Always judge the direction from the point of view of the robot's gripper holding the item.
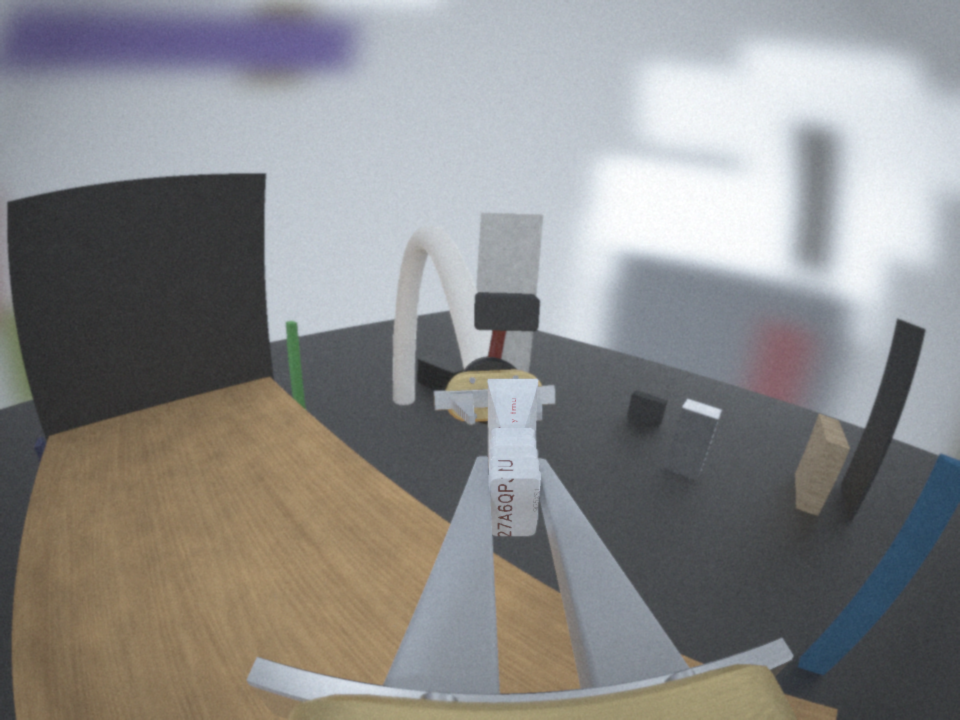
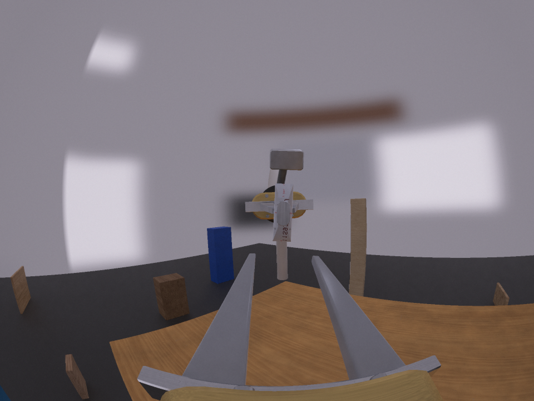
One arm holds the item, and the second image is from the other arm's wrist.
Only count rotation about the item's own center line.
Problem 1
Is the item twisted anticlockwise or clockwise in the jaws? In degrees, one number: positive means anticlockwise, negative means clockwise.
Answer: 5

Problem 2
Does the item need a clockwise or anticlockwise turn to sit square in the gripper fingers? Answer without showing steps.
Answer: Clockwise

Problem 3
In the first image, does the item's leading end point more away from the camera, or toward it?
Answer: Away
